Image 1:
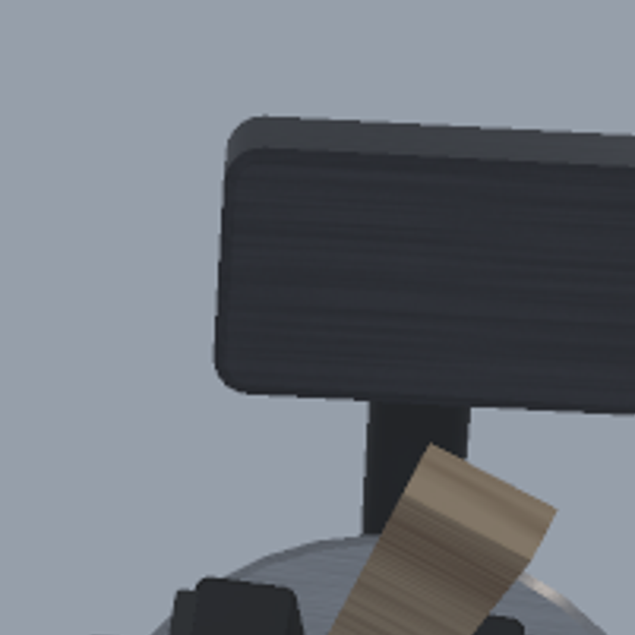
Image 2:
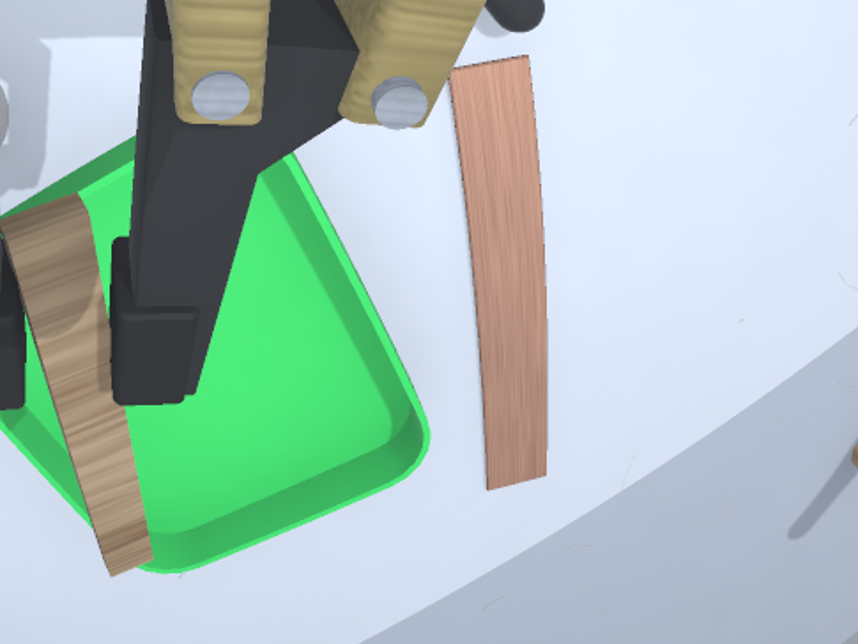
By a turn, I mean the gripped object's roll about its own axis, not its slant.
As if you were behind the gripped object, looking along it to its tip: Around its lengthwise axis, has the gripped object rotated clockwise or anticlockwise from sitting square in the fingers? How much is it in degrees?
anticlockwise, 19 degrees
